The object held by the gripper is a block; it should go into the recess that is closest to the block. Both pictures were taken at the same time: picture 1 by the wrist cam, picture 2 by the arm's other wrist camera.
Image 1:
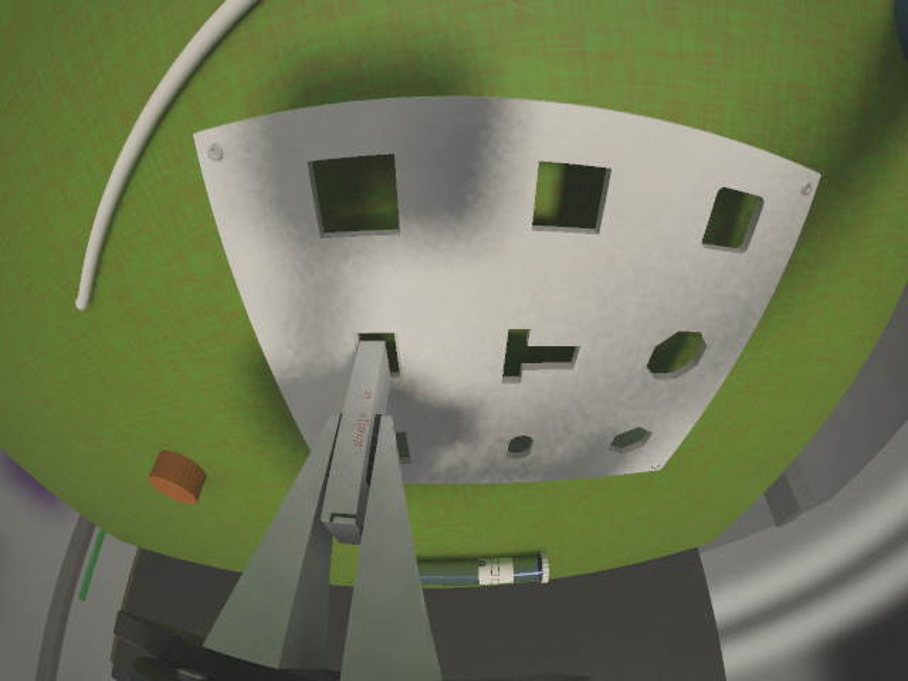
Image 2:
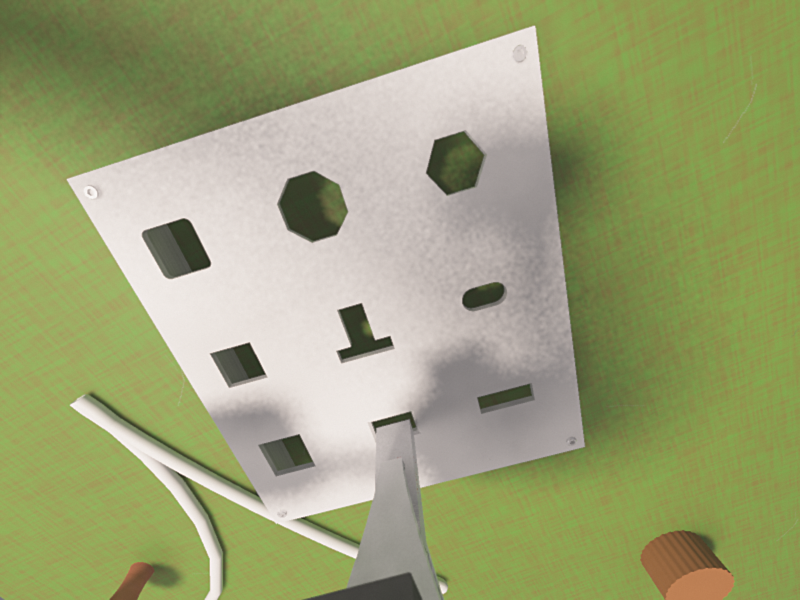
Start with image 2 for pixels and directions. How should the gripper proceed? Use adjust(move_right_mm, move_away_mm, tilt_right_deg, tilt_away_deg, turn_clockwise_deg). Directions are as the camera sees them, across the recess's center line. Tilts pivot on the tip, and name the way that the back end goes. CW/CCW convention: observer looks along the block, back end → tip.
adjust(-0.2, -0.9, 0, 0, 0)

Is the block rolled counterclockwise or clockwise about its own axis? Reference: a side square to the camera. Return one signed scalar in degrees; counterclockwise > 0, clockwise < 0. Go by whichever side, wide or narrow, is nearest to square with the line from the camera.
+14.2
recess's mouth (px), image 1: [379, 358]
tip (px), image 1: [376, 359]
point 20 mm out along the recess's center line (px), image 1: [369, 415]
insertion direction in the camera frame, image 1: [0.00, -0.68, 0.74]
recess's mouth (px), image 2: [394, 427]
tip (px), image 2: [395, 429]
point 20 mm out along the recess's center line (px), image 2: [395, 466]
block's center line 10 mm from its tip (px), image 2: [395, 448]
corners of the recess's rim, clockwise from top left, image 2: [370, 423], [411, 412], [417, 432], [378, 442]
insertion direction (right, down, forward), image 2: [-0.04, -0.36, 0.93]
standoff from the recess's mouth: 0.2 mm
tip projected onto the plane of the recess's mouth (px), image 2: [395, 429]
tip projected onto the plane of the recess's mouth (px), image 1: [376, 358]

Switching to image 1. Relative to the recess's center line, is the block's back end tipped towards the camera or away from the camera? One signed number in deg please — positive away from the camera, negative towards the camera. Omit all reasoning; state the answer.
+0.3
